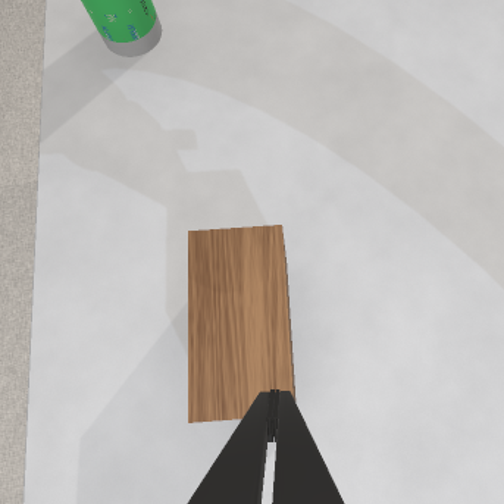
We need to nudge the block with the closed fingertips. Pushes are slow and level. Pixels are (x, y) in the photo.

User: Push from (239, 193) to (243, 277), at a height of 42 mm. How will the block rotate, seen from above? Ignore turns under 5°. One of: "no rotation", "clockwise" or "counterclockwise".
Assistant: no rotation
